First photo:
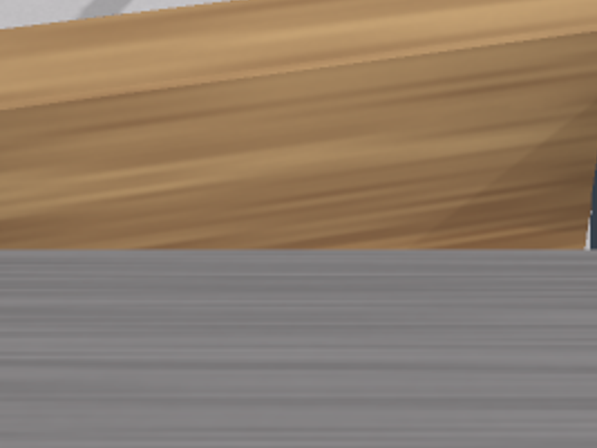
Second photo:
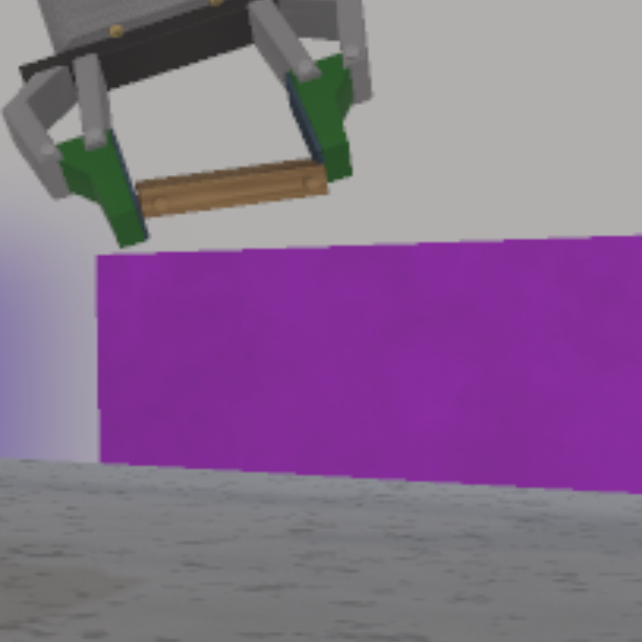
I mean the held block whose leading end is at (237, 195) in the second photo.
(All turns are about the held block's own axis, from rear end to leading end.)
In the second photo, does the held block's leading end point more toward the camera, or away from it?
Toward
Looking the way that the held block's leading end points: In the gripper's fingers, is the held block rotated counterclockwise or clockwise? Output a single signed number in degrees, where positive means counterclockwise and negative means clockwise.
+10
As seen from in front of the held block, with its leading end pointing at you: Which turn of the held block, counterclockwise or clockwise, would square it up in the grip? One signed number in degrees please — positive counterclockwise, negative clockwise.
+10
